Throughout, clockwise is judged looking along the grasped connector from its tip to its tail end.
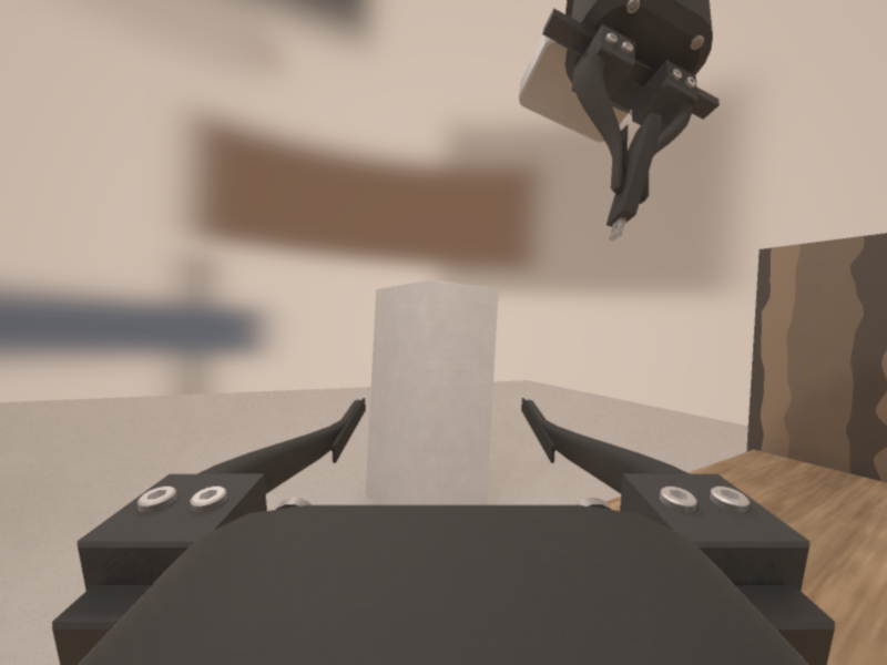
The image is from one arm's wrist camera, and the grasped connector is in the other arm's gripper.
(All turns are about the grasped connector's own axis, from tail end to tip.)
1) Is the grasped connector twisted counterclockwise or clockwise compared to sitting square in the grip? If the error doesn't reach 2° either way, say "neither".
Counterclockwise
